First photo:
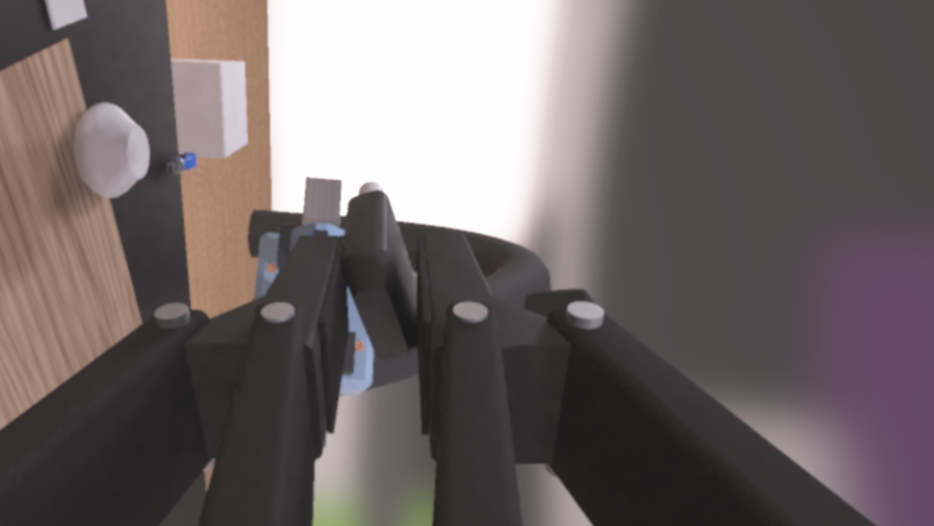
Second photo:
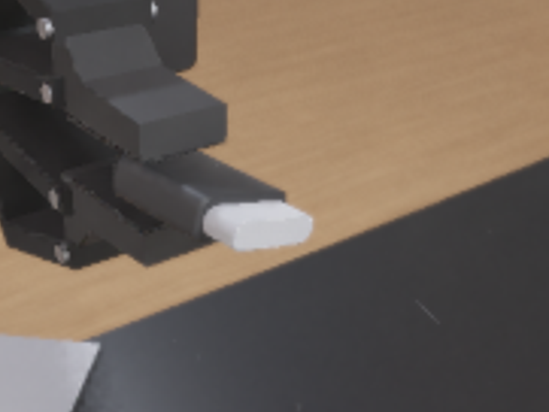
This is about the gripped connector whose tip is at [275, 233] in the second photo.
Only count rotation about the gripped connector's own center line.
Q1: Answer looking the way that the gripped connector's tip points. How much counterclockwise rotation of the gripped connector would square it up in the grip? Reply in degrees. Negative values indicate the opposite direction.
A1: -15
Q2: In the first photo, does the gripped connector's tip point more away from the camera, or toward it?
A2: Away
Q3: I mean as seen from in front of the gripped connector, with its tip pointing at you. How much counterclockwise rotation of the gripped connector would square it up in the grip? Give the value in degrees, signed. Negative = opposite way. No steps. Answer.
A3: +15
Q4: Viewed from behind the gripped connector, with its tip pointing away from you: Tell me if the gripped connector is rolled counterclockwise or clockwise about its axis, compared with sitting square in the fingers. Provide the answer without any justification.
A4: Counterclockwise
